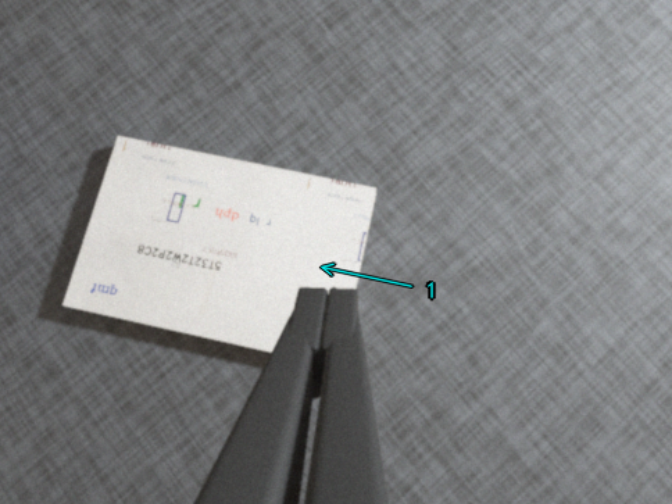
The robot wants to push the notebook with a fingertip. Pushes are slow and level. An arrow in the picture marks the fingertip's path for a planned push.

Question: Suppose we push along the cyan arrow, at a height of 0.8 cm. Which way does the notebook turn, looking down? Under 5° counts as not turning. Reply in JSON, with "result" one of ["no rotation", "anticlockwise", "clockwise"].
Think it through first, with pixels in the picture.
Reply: The push goes from (411, 286) to (322, 267).
In the picture, it goes mostly left.
The center of mass is at (225, 246).
The push's line passes through the center of mass.
Pushing left, through the center of mass, slides it with almost no turn.
Answer: {"result": "no rotation"}
